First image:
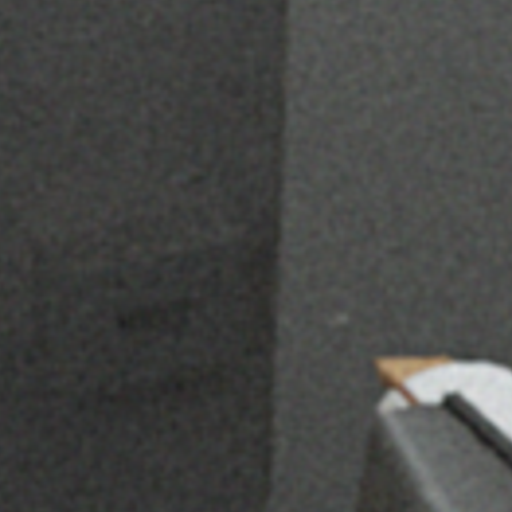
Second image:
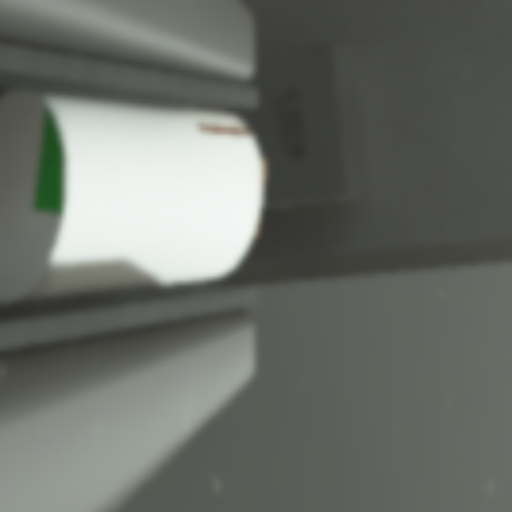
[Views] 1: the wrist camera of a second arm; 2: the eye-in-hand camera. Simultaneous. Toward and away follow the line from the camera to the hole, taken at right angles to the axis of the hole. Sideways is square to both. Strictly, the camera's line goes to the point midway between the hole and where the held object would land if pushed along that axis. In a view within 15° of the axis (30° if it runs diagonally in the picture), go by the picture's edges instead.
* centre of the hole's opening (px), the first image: (156, 317)
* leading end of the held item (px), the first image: (408, 370)
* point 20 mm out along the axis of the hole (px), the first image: (287, 455)
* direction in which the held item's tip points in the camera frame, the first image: [-0.43, -0.36, 0.83]
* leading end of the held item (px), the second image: (250, 196)
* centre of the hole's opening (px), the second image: (289, 125)
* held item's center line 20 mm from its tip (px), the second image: (110, 196)
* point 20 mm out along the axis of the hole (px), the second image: (186, 111)
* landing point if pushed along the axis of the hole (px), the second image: (356, 197)
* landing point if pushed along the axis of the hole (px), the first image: (249, 223)
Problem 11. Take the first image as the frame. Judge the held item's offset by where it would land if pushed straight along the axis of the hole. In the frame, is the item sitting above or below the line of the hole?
Above
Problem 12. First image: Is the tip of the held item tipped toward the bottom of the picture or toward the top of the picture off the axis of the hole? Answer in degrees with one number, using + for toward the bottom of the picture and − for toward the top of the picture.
0.3
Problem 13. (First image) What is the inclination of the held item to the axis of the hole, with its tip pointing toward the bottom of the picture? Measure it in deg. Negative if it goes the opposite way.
0.3
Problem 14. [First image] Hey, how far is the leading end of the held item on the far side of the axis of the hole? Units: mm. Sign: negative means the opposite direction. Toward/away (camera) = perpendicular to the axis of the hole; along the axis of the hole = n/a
0.1
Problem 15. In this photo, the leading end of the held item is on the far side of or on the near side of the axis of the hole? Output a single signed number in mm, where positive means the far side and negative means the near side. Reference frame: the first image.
0.1
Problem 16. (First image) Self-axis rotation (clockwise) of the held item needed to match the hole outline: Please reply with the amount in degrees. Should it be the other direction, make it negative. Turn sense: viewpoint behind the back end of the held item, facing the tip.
-13.8
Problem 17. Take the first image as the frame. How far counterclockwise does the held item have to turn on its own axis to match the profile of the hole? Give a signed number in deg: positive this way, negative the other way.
13.8
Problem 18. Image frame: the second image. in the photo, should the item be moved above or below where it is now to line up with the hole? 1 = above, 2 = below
1
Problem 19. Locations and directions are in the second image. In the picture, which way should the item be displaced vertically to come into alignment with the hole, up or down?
Up
